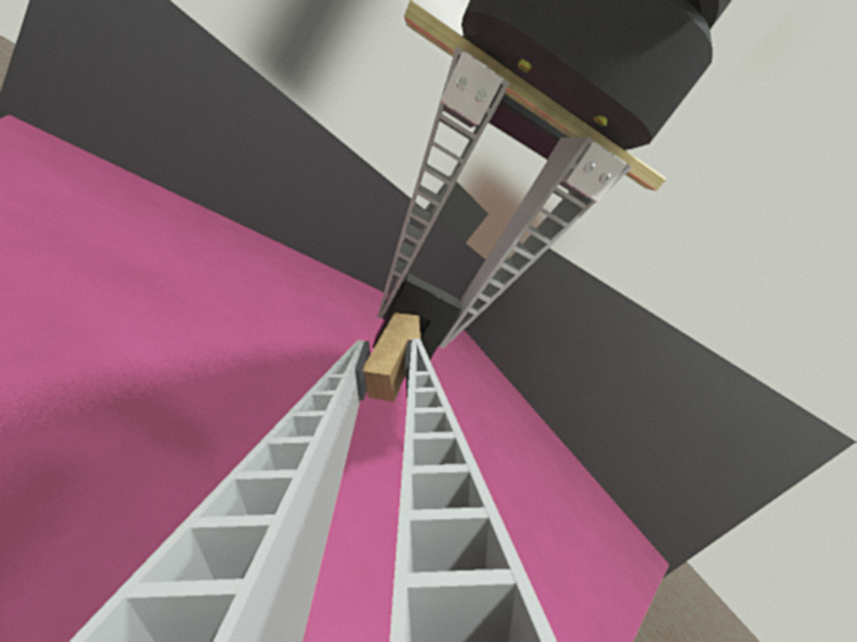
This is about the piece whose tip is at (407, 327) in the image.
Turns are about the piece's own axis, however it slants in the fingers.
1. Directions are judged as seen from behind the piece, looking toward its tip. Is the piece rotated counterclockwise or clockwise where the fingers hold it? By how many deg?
Counterclockwise, 2 degrees
